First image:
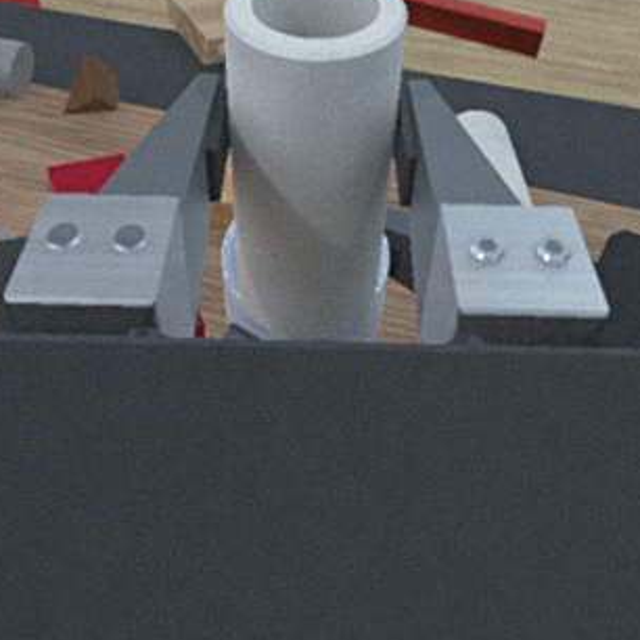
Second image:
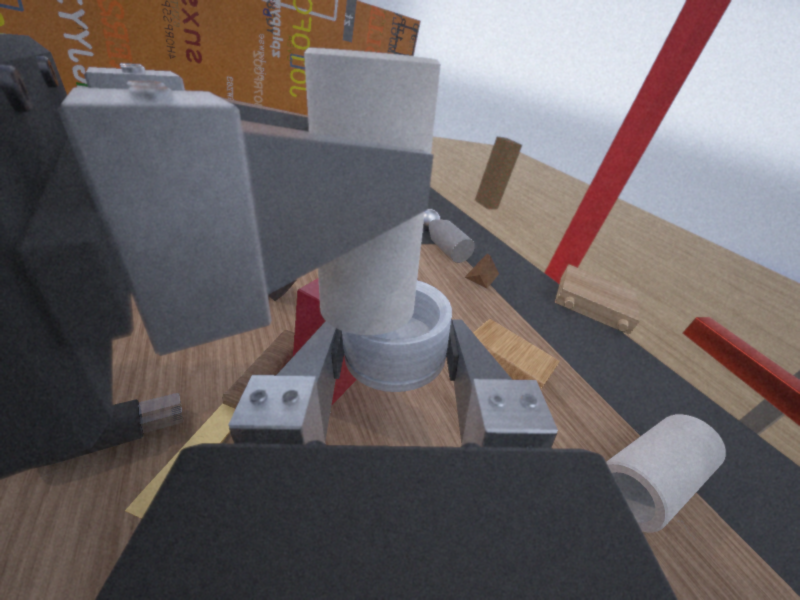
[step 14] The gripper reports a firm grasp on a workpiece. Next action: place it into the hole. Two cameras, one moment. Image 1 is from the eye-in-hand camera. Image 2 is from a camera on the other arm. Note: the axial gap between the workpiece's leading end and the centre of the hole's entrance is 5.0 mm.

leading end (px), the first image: (308, 278)
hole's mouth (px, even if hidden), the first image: (305, 249)
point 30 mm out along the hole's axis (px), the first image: (308, 158)
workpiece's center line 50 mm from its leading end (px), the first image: (313, 94)
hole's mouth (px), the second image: (396, 306)
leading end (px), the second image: (367, 305)
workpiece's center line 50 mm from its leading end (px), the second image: (371, 143)
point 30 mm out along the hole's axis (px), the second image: (397, 227)
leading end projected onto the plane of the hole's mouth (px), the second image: (368, 317)
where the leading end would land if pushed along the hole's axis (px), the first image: (307, 292)

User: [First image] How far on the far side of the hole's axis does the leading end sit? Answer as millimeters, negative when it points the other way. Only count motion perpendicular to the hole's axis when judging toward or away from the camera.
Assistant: -11.7

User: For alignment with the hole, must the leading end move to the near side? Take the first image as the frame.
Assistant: no

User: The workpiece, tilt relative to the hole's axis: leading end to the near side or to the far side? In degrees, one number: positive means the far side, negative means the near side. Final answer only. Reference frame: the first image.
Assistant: -3

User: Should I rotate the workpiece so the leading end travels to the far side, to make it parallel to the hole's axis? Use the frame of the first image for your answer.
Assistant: yes
